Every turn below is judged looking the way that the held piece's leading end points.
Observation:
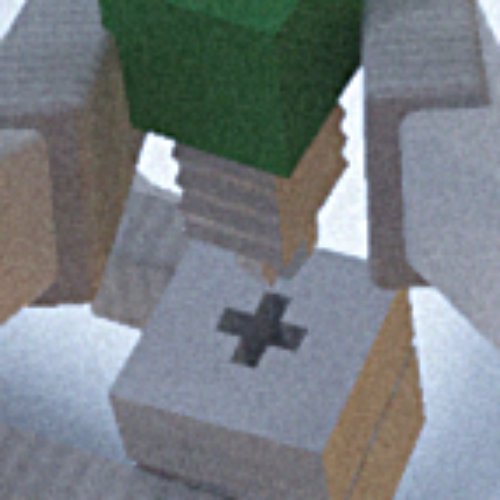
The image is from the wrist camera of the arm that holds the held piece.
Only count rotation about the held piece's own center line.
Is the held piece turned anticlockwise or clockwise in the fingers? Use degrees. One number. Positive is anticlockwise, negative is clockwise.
-26

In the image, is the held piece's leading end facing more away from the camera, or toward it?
Away
